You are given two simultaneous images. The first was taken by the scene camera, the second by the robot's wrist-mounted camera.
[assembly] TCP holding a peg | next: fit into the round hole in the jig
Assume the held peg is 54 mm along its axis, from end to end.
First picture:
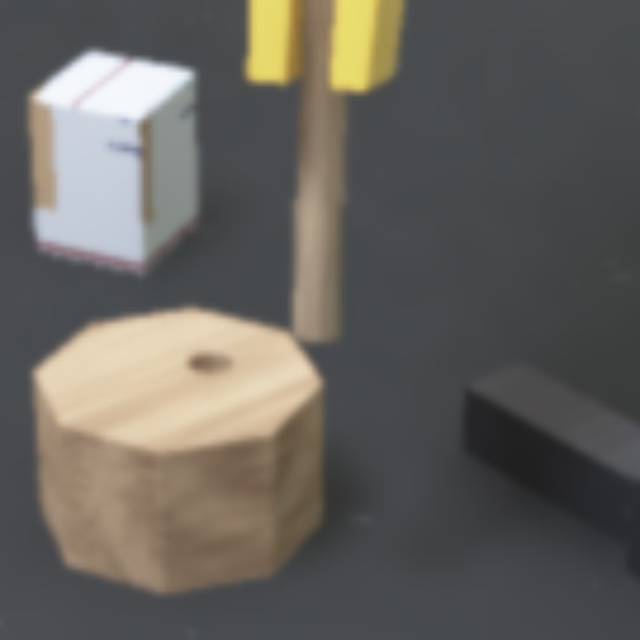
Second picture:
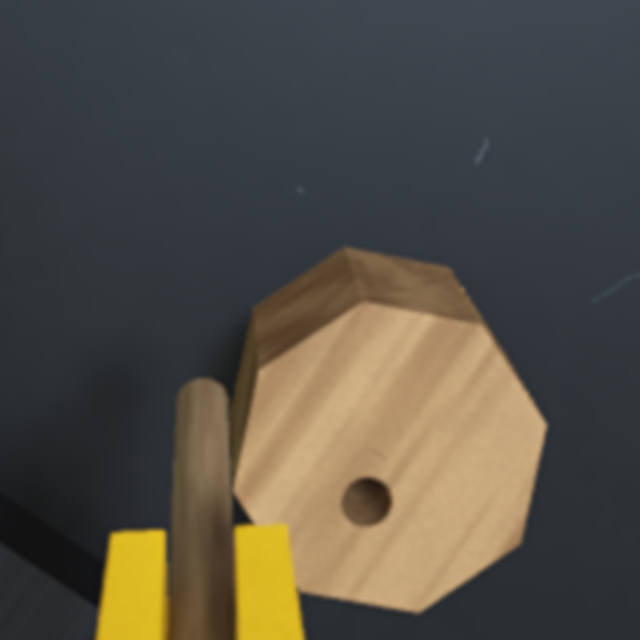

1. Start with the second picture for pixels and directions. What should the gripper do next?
Tilt the peg's back end 6° toward the viewer, pivoting on its tip. Shift the peg 21 mm to the right and 28 mm away from the viewer. Then slide it straight in.
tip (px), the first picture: (316, 333)
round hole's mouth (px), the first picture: (209, 361)
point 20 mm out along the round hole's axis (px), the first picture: (208, 254)
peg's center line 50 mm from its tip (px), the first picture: (325, 17)
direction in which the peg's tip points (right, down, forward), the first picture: [-0.01, 0.91, 0.42]
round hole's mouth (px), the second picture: (367, 503)
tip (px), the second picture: (202, 403)
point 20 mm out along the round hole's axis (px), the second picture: (384, 577)
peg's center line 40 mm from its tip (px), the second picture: (201, 609)
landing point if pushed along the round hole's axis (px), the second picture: (202, 339)
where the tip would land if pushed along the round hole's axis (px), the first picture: (315, 456)
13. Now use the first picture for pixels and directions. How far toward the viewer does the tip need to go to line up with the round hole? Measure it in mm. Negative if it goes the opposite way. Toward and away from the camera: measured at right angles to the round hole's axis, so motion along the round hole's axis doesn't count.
-31
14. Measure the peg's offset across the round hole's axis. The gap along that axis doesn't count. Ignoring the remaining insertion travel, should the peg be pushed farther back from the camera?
Yes.
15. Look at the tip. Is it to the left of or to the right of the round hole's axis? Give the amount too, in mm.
right, 17 mm
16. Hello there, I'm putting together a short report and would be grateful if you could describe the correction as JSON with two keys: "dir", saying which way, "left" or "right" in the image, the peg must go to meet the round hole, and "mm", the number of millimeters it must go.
{"dir": "left", "mm": 17}
